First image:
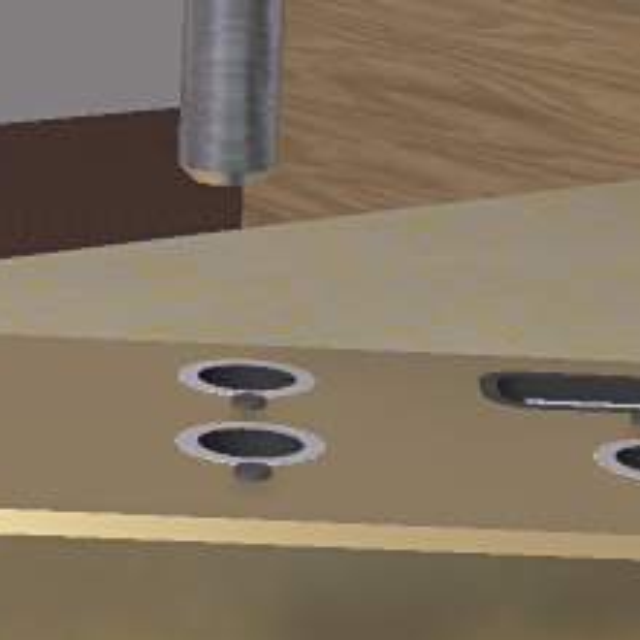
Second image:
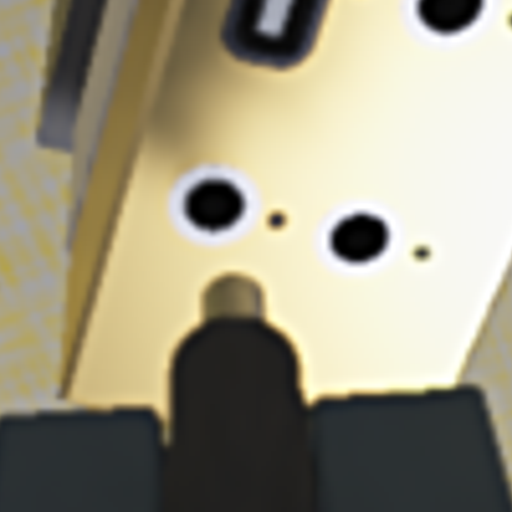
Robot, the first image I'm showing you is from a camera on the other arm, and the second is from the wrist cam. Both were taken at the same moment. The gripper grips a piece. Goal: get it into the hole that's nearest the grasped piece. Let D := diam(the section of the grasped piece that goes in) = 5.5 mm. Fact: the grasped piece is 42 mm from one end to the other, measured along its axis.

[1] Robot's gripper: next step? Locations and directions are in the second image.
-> Shift the piece 1.0 mm left and 2.1 mm toward the camera. Then push it straight in.
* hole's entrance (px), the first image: [247, 378]
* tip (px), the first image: [228, 179]
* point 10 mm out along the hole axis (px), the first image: [255, 202]
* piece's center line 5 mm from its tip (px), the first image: [231, 86]
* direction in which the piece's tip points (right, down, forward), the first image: [-0.04, 0.92, 0.39]
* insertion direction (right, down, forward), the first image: [-0.05, 0.91, 0.41]
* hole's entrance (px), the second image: [214, 205]
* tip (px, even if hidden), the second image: [232, 294]
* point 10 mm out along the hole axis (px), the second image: [218, 264]
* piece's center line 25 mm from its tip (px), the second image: [239, 484]
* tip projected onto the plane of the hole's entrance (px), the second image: [227, 225]
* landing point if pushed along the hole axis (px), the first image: [218, 384]
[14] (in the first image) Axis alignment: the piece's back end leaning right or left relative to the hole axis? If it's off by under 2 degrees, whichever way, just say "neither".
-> neither
